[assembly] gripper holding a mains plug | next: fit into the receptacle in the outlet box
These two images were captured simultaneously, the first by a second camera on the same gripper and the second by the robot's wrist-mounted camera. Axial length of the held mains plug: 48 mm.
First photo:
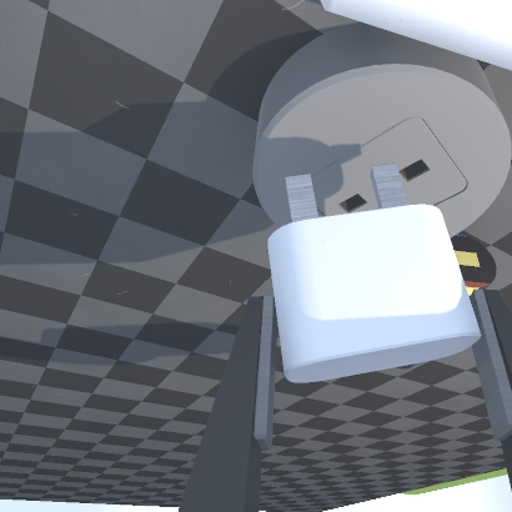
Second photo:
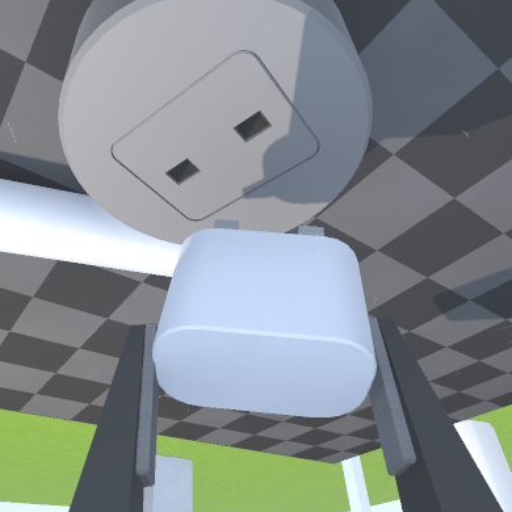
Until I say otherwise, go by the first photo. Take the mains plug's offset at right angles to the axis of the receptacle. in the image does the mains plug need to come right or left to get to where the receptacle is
right
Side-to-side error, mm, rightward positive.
-11.1 mm
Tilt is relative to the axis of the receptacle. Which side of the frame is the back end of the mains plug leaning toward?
Right
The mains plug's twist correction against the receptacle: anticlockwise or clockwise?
The twist correction is anticlockwise.
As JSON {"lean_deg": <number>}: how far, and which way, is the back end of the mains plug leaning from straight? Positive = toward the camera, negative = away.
{"lean_deg": -13}
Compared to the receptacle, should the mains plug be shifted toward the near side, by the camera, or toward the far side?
Toward the far side, 18.2 mm.
